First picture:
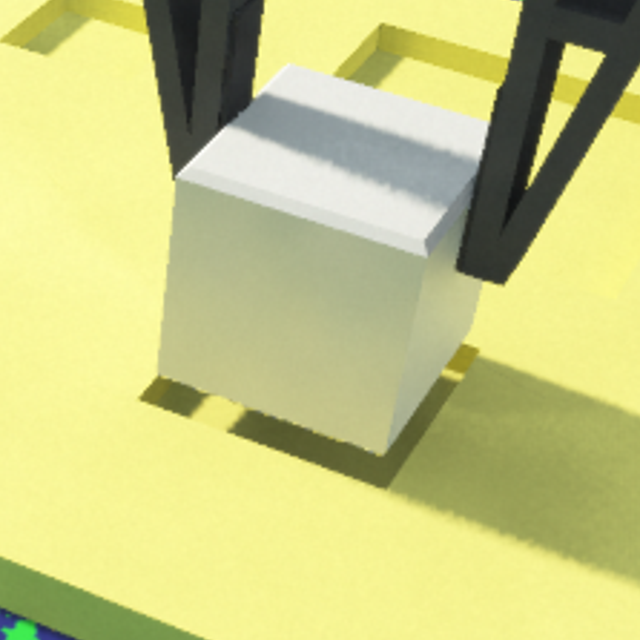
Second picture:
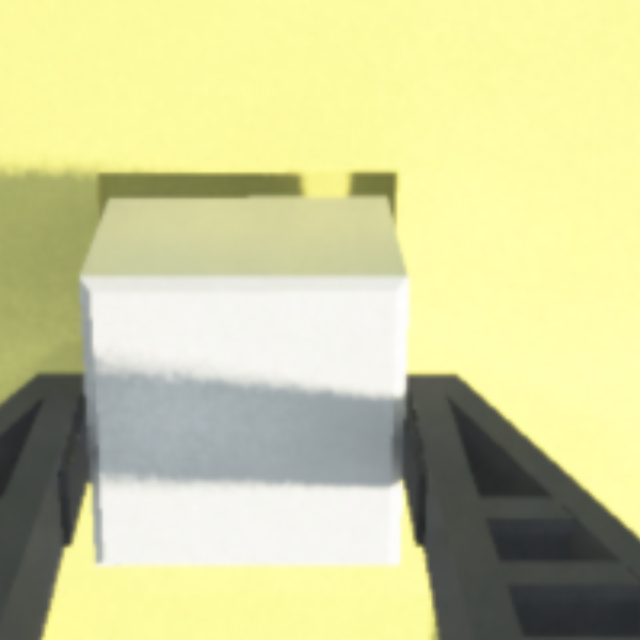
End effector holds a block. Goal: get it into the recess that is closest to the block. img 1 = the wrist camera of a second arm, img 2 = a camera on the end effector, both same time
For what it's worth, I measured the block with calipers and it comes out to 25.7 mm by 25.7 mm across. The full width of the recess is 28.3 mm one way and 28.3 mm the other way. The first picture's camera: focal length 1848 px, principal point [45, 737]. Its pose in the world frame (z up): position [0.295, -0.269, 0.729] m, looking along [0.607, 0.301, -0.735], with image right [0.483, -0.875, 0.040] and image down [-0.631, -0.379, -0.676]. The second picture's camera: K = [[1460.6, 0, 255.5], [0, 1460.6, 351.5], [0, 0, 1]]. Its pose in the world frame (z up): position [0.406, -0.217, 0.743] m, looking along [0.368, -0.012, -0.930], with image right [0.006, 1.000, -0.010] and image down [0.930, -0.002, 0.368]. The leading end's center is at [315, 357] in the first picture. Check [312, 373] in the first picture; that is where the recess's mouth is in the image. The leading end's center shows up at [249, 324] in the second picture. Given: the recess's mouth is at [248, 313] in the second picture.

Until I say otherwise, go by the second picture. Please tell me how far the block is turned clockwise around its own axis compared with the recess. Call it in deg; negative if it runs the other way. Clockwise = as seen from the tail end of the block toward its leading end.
0

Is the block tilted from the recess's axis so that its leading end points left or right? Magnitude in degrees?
0°

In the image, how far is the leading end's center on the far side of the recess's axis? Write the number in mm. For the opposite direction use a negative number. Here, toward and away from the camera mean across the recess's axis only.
0.4

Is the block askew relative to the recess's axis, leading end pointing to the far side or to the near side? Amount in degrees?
0°
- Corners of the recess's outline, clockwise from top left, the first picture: [248, 271], [481, 349], [385, 490], [136, 399]
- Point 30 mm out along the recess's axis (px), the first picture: [358, 117]
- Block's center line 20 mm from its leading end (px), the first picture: [345, 191]
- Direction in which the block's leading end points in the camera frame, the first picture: [-0.04, 0.68, 0.74]
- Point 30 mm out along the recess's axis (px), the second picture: [242, 445]
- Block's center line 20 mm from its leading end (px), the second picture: [246, 407]
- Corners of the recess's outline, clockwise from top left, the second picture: [96, 172], [398, 171], [389, 445], [109, 445]
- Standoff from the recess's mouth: 1.8 mm
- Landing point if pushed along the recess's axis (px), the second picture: [249, 317]
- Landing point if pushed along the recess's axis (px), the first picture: [313, 371]
